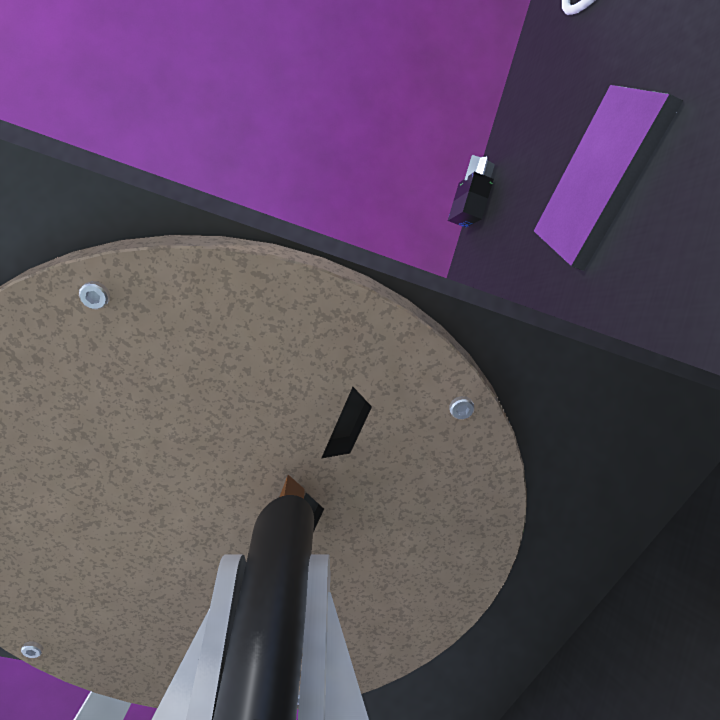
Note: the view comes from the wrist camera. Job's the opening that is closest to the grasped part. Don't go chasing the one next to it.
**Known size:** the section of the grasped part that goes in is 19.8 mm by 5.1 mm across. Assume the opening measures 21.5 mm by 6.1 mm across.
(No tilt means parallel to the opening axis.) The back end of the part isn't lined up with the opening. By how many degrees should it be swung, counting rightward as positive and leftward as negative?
+2°
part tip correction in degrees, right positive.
-2
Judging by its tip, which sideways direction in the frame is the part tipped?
Right
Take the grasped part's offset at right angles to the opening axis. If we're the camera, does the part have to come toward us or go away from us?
away from us
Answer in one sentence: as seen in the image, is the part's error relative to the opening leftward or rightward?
Its error is leftward.
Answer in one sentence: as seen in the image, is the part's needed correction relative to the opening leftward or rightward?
Its needed correction is rightward.
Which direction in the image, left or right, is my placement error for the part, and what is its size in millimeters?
Left, 4.6 mm
